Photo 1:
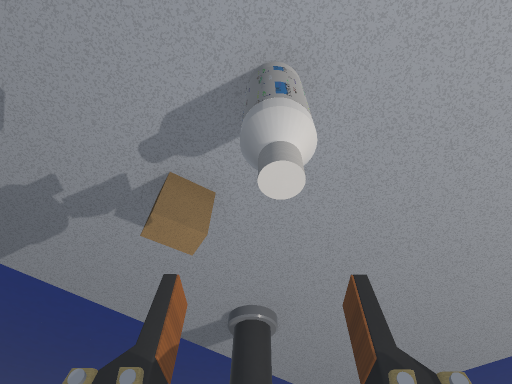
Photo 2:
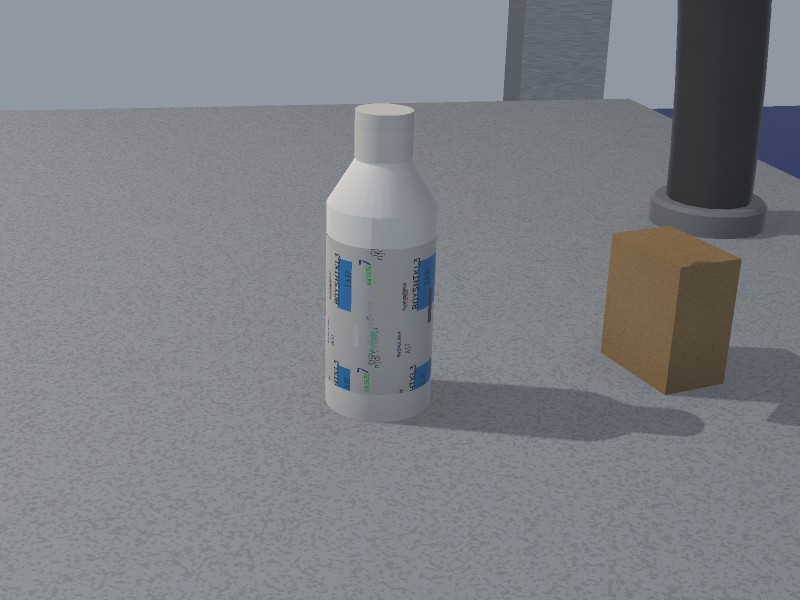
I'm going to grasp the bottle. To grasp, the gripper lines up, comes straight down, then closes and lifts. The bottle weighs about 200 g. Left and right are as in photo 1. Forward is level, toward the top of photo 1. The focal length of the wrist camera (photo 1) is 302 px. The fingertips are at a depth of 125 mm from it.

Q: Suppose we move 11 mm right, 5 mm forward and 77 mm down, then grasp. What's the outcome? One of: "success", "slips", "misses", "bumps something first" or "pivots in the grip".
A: success

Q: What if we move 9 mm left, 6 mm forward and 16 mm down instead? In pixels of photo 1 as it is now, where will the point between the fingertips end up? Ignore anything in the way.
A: [244, 251]

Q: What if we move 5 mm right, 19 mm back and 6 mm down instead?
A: [274, 302]

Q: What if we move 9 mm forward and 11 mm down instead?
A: [264, 255]

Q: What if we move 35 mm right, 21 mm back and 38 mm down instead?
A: [326, 254]
